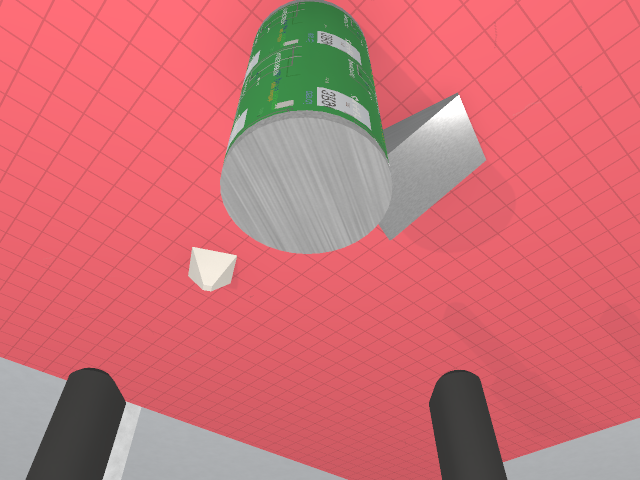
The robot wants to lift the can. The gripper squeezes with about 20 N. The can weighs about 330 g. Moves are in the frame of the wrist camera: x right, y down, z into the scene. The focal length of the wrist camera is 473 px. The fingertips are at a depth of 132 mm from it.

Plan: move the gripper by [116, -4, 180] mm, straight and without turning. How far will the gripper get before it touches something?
All the way

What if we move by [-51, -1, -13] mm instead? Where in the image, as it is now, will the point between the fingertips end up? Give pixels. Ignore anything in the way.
[69, 400]

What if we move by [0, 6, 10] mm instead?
[280, 396]

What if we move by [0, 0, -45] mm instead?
[254, 464]

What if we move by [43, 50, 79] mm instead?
[390, 443]

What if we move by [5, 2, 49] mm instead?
[301, 351]

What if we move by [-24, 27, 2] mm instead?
[192, 479]

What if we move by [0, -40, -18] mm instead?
[270, 241]
